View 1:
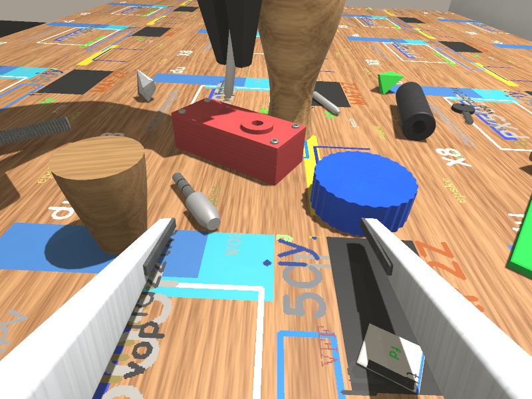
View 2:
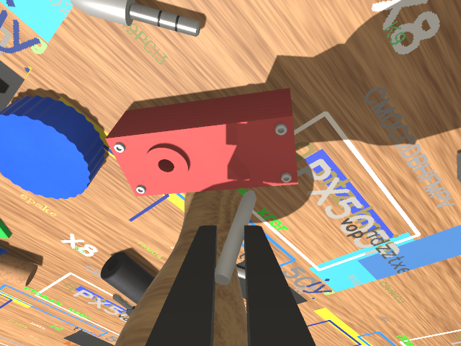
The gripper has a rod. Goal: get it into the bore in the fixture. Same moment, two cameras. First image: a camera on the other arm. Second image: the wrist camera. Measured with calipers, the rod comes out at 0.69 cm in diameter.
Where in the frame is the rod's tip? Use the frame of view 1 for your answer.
(227,97)
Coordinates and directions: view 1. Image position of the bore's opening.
(257,122)
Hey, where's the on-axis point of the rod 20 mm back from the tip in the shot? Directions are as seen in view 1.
(230,72)
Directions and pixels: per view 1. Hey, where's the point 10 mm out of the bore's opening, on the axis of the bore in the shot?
(257,108)
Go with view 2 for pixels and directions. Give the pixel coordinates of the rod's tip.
(251,192)
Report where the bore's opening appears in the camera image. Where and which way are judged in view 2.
(166,165)
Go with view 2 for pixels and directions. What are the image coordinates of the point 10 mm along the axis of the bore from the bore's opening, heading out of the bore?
(160,179)
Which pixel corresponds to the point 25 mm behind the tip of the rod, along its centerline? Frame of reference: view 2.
(238,229)
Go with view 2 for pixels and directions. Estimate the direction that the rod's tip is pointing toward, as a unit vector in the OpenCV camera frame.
[0.28, -0.62, 0.73]
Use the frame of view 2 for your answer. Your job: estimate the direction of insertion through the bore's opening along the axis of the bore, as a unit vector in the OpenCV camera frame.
[0.10, -0.64, 0.76]
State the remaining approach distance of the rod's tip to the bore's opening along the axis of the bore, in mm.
2.4 mm
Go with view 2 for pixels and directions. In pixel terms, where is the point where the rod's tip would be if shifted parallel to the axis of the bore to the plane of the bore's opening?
(251,188)
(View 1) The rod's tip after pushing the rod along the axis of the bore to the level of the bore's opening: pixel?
(228,100)
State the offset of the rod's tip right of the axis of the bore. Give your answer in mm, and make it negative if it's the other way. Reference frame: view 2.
44.1
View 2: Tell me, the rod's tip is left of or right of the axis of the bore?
Right
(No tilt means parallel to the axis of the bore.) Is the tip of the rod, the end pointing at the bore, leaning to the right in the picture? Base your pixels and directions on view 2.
Yes
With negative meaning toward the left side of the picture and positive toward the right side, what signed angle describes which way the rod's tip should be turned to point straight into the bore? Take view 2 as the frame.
-10°
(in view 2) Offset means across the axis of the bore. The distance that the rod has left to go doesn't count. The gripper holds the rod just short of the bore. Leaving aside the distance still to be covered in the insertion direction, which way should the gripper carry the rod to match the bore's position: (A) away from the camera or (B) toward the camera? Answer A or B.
B
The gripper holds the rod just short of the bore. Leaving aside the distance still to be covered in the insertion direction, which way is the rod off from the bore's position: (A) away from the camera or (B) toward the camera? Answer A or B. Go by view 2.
A
